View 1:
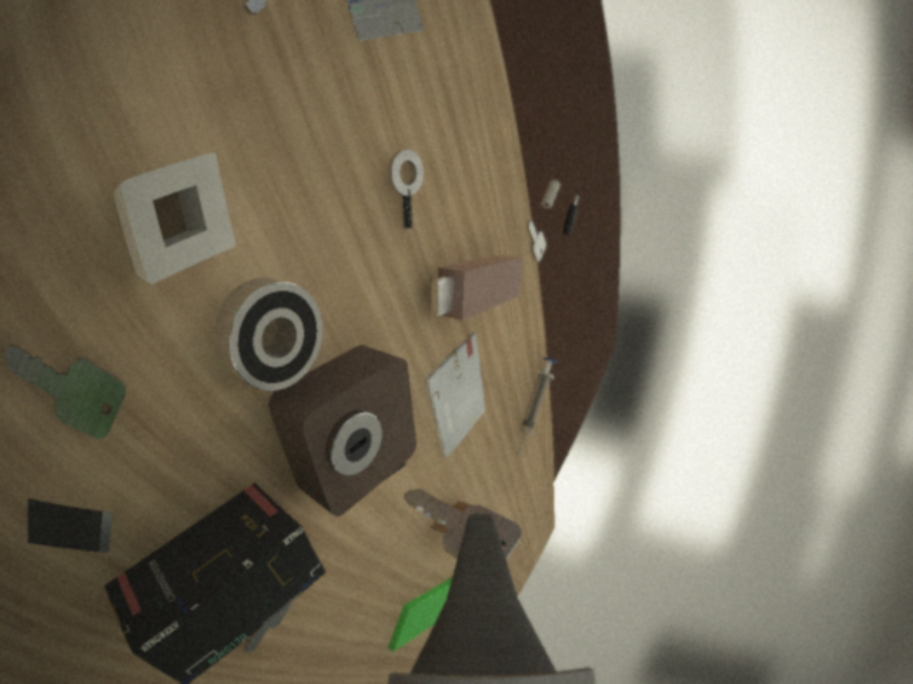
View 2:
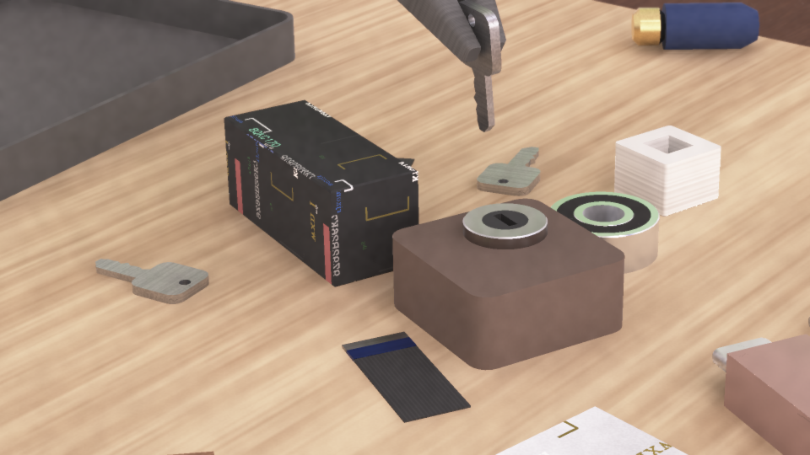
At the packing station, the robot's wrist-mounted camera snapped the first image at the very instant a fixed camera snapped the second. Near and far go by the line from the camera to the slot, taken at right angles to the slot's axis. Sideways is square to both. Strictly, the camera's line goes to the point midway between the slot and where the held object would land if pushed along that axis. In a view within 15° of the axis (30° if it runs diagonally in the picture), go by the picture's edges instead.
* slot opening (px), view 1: (358, 445)
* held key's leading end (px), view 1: (406, 494)
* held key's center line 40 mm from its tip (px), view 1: (506, 550)
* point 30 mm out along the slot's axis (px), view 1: (417, 477)
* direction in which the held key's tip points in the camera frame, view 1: [-0.83, -0.30, 0.48]
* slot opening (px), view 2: (505, 219)
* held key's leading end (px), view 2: (485, 130)
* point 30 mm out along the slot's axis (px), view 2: (505, 132)
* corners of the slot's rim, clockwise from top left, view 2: (492, 215), (501, 213), (517, 224), (509, 226)
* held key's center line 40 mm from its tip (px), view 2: (475, 10)
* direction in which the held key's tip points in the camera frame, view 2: [0.09, 0.89, 0.45]
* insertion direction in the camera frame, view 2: [0.02, 0.91, 0.41]
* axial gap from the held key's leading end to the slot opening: 29.7 mm
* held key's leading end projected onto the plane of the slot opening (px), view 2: (485, 215)
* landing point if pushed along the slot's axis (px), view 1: (349, 460)
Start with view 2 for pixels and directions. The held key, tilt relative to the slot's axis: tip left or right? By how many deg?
right, 4°
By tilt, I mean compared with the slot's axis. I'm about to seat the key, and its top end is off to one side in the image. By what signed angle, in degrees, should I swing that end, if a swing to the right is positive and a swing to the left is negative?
4°
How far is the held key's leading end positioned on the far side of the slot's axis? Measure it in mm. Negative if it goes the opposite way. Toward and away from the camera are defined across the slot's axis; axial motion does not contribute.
3.2
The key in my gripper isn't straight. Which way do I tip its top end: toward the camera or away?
Away from the camera.
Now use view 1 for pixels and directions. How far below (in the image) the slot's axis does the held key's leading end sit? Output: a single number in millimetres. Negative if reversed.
7.2
